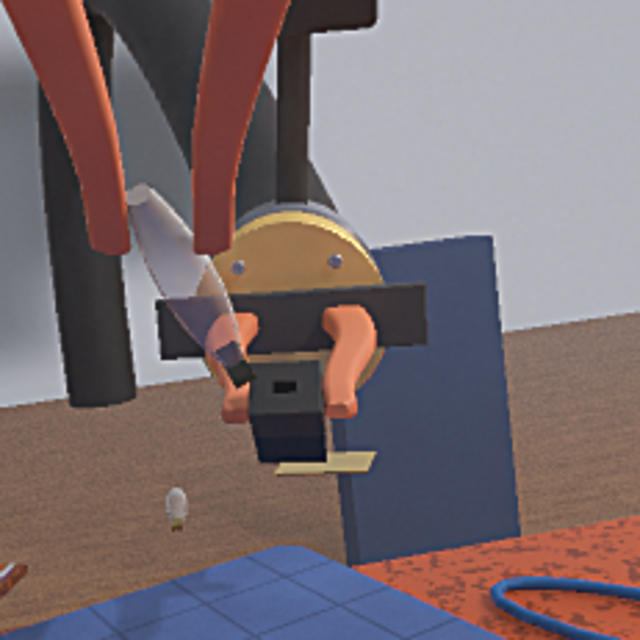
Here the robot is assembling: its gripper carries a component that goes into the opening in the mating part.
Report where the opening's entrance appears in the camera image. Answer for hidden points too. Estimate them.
[284, 386]
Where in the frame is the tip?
[244, 379]
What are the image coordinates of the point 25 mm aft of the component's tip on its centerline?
[208, 317]
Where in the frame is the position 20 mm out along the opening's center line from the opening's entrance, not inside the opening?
[276, 337]
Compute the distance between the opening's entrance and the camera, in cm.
20.8 cm
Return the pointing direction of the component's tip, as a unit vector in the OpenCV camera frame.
[0.34, 0.56, 0.76]
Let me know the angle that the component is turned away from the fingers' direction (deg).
18.9
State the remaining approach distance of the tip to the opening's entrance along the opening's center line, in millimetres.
3.2 mm
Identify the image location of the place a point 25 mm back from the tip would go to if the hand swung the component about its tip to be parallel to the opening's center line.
[229, 315]
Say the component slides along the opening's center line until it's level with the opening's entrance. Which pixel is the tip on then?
[246, 386]
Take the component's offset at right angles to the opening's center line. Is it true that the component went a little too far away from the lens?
Yes
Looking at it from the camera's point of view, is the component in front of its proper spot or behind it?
behind
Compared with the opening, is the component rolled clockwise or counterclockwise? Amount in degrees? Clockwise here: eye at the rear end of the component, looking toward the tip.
Hard to tell from this view: somewhere between 19.0° counterclockwise and 52.0° counterclockwise. I'd look again from closer, or from another side.
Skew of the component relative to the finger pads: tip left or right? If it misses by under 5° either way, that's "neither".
Right
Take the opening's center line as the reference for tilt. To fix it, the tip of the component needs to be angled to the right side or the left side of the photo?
It needs to be angled to the left side.
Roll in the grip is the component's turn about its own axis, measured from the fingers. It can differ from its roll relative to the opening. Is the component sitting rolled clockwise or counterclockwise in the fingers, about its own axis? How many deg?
Hard to tell from this view: somewhere between 0.0° and 33.0° counterclockwise. I'd look again from closer, or from another side.
